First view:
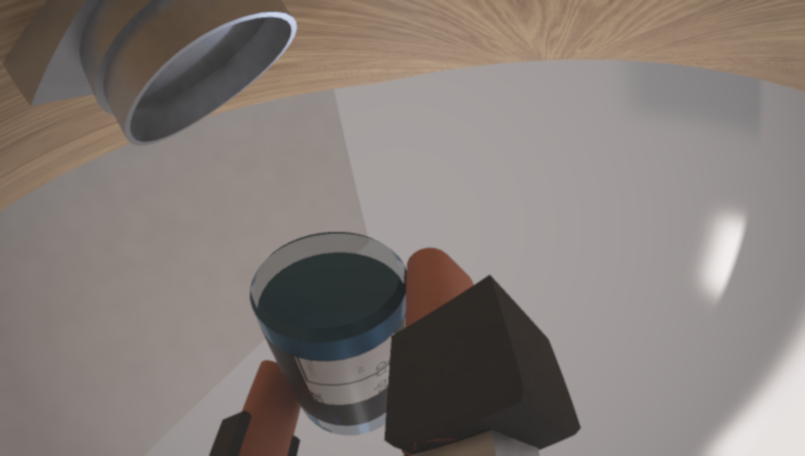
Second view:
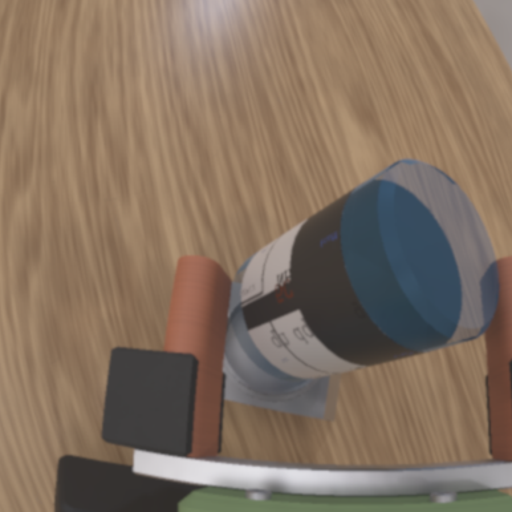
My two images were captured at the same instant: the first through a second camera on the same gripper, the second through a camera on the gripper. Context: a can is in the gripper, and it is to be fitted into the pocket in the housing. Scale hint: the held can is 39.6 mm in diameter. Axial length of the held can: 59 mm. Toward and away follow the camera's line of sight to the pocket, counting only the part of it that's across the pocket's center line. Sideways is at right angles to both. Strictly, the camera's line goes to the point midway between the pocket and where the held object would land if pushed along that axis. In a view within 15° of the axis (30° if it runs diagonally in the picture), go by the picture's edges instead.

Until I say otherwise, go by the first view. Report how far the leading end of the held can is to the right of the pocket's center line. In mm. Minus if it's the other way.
-3.9

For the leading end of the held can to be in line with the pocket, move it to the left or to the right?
right

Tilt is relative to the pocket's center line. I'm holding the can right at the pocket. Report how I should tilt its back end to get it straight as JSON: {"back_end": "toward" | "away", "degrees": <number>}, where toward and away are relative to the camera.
{"back_end": "toward", "degrees": 22}

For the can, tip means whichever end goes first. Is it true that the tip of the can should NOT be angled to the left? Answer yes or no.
no

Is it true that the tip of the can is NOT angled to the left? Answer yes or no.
yes

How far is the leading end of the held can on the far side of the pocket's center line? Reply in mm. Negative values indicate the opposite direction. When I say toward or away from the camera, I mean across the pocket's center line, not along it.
-0.2
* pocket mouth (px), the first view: [212, 82]
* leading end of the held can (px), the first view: [325, 271]
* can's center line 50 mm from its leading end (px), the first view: [347, 378]
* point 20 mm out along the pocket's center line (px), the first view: [258, 152]
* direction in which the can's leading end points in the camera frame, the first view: [0.02, -0.85, -0.53]
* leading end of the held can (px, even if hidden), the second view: [286, 314]
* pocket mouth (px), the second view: [274, 339]
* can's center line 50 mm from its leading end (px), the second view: [419, 257]
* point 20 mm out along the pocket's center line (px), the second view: [274, 329]
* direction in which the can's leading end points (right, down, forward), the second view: [-0.69, 0.36, 0.63]
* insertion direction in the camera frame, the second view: [-0.21, 0.41, 0.89]
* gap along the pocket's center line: 51.6 mm
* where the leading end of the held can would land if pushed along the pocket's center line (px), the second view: [281, 345]
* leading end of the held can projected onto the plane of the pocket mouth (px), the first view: [197, 92]

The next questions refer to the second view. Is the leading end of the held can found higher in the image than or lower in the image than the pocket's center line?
lower

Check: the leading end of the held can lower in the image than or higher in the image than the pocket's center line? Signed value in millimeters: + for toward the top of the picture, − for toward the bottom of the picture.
-2.3

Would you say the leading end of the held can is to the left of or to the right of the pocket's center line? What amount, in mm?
right, 3.2 mm

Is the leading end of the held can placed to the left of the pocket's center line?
no
